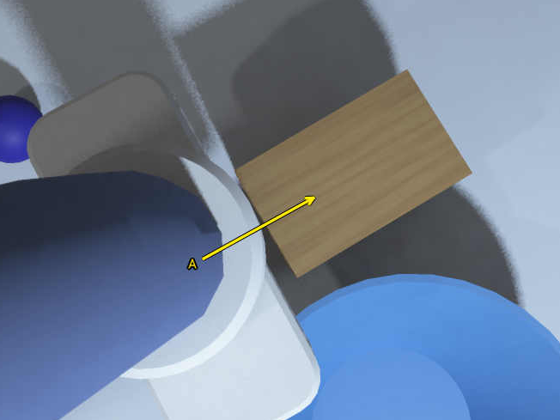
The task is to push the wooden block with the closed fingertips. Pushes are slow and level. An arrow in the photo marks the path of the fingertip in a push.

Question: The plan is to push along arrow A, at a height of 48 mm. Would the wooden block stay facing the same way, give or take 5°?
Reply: Yes.
